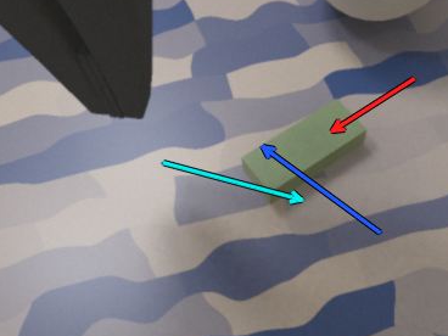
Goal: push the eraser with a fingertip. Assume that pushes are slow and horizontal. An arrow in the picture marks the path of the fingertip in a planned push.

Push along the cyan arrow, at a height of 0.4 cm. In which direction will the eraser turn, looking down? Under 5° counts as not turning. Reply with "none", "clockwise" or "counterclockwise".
counterclockwise
